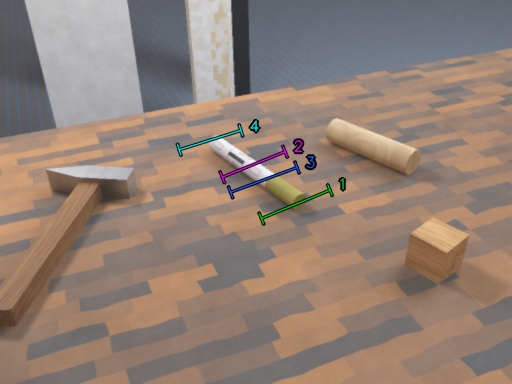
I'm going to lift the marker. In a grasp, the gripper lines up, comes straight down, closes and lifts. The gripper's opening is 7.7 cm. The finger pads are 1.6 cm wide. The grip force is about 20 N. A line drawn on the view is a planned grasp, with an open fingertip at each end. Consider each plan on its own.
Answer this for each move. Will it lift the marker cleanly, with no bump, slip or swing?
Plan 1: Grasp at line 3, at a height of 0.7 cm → Yes.
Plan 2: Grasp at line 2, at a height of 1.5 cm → No.
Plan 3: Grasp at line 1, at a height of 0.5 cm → Yes.
